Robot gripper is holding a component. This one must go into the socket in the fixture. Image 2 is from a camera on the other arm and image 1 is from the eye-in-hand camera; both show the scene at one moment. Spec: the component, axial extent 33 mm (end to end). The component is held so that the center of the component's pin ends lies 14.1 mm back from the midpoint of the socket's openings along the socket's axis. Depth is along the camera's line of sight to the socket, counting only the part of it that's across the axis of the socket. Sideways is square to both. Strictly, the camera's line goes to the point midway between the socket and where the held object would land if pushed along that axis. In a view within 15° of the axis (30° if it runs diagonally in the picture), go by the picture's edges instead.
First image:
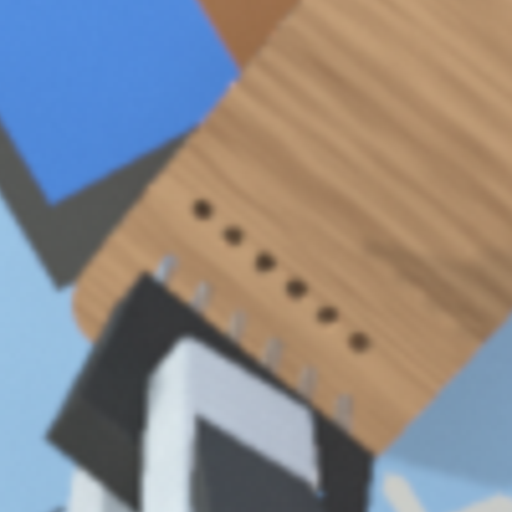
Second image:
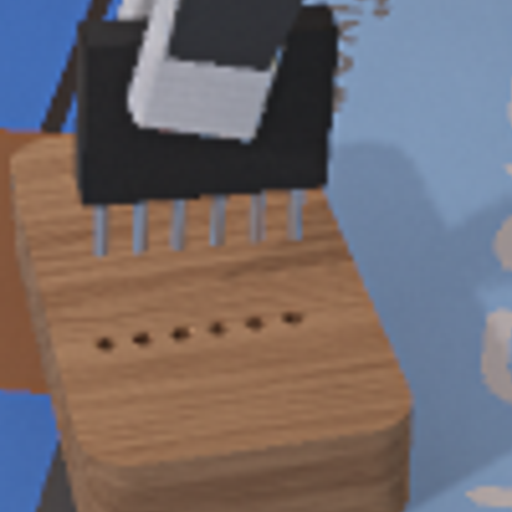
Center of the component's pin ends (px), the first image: (257, 331)
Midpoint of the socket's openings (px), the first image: (280, 277)
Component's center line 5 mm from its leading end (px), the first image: (250, 355)
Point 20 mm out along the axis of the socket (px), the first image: (247, 357)
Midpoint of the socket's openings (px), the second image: (200, 330)
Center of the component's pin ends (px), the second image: (197, 244)
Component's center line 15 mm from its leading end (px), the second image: (202, 148)
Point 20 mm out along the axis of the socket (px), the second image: (196, 206)
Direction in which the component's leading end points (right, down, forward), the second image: [0.00, 0.81, 0.58]
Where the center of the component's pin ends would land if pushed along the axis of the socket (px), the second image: (200, 330)
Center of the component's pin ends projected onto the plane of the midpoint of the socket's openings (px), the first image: (280, 277)

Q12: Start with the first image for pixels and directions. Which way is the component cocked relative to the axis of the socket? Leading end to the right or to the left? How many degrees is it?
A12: Left, 3 deg

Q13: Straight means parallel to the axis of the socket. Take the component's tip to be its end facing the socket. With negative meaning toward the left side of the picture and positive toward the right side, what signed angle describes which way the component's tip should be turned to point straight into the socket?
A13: +3°
